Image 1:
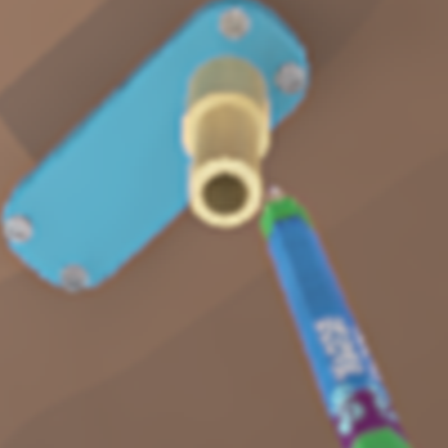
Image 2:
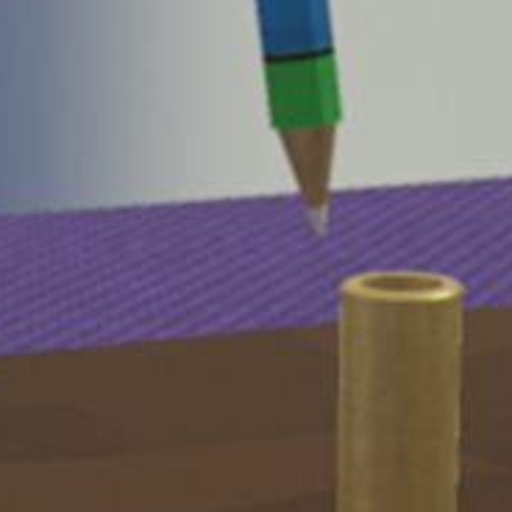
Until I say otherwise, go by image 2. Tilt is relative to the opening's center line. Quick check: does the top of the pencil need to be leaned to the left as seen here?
No.

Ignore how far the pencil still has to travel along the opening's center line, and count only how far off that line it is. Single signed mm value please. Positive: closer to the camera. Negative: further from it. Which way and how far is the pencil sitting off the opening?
1.4

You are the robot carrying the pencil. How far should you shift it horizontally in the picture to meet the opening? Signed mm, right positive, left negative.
+8.1 mm
